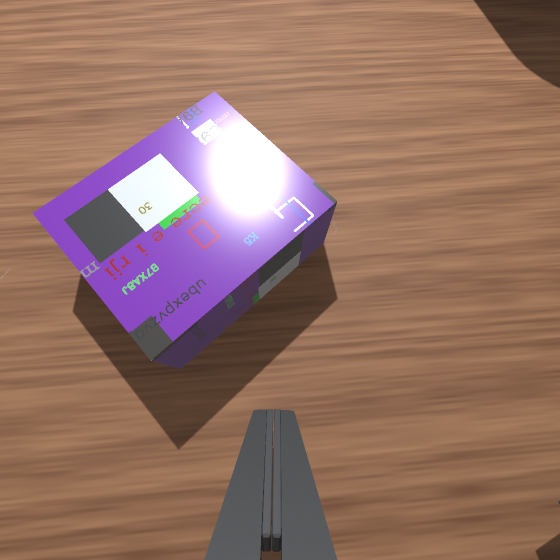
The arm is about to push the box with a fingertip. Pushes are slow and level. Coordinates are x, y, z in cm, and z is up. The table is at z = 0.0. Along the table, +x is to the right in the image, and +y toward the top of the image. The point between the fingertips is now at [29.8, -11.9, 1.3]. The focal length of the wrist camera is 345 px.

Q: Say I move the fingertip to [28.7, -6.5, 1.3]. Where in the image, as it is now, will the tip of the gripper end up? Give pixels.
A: [243, 245]

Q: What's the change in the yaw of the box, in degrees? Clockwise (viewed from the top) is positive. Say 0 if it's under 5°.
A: -13
